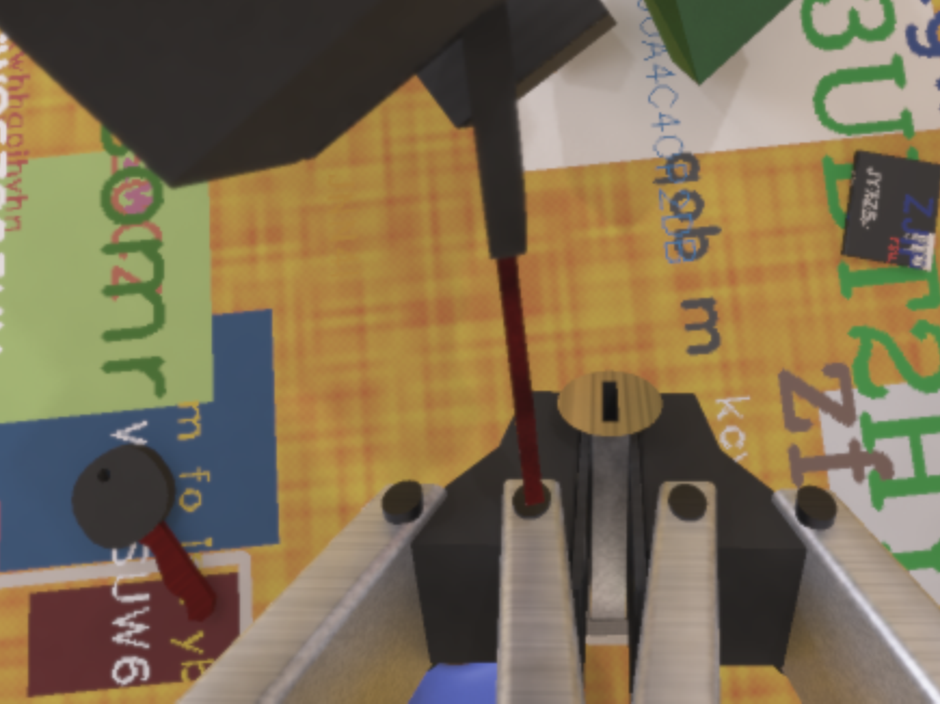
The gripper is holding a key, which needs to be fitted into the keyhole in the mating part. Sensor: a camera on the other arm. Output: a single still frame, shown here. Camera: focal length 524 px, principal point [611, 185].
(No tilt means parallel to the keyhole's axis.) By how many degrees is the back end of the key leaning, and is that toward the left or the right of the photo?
4°, toward the left.

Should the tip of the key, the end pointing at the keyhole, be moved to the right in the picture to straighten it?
No

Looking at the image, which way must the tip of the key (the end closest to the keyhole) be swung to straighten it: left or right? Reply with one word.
left

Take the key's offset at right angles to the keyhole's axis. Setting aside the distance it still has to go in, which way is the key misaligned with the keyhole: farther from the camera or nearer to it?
Nearer

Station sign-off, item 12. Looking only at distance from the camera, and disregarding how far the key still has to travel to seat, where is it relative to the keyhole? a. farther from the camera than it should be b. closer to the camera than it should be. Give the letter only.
b

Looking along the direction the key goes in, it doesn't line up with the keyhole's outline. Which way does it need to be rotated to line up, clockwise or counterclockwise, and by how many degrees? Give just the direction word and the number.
clockwise 14

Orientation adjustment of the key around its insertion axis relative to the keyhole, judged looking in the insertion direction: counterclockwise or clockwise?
clockwise

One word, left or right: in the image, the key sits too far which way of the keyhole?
left

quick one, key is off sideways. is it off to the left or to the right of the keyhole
to the left

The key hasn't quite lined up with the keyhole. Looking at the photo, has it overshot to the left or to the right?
It has overshot to the left.

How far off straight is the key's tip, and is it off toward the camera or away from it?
4°, away from the camera

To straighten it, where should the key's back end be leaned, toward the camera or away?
It should be leaned away from the camera.
